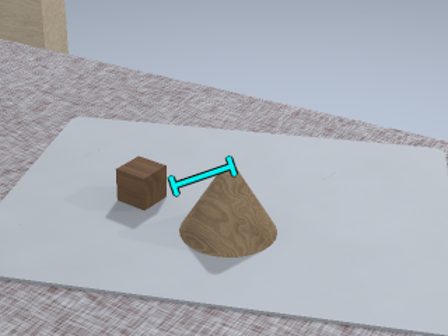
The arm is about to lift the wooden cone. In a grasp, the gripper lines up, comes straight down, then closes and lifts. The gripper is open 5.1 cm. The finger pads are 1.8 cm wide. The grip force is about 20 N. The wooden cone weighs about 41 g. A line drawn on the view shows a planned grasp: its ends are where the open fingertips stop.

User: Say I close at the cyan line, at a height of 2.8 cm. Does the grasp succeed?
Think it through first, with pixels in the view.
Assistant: Open fingertips: [173, 185] and [231, 166]
Way in: clear.
Between the pads: nothing. They close 0.7 cm to the side of it.
Answer: No.
